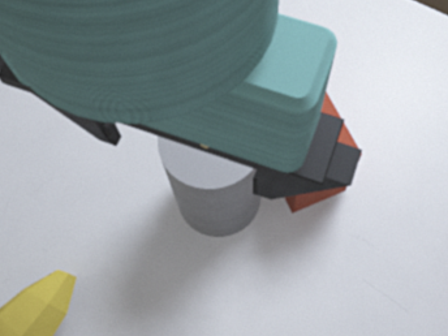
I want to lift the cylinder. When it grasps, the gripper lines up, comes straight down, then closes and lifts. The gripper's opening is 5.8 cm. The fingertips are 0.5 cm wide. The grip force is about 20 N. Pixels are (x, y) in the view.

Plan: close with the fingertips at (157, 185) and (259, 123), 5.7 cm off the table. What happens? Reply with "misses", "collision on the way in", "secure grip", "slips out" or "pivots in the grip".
secure grip
